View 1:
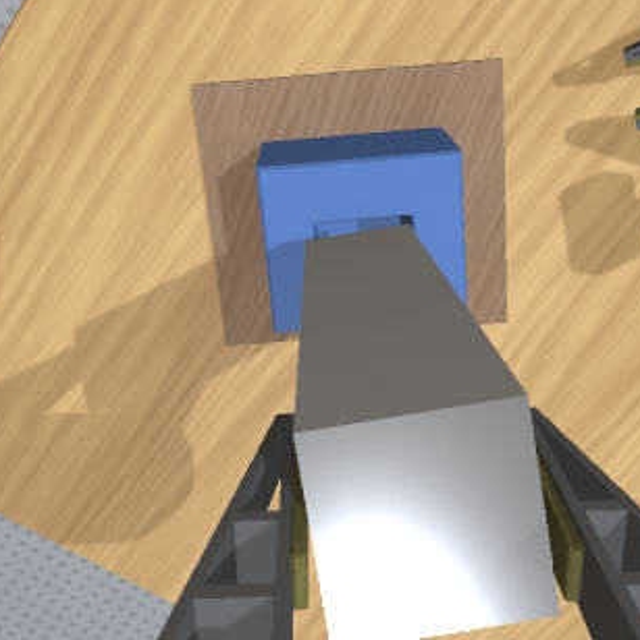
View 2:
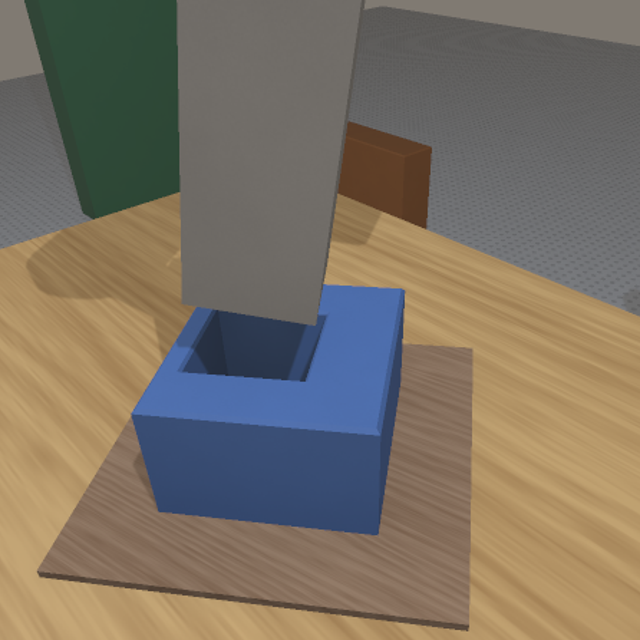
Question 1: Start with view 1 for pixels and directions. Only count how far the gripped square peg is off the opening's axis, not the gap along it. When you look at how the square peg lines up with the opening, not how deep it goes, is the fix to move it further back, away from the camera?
Yes
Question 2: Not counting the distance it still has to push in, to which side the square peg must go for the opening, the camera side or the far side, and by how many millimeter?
To the far side, 3 mm.
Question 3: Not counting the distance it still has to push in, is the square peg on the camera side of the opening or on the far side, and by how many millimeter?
On the camera side, 3 mm.
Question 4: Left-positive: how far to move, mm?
-2 mm
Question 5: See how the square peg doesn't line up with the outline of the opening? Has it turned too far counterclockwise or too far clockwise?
counterclockwise
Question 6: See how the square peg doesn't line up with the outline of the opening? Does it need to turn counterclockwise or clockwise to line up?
clockwise
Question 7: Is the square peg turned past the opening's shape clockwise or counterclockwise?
counterclockwise
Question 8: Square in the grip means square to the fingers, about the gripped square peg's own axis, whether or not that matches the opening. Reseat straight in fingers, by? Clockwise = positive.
+8°
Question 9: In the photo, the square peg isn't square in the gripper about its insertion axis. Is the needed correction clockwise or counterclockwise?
Clockwise
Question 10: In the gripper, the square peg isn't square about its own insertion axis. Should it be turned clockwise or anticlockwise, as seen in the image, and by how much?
clockwise, 8°
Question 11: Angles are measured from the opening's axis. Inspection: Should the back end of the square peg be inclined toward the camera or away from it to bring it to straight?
The back end should be inclined 9° away from the camera.
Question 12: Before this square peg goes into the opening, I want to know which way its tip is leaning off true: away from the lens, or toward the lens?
Away from the lens
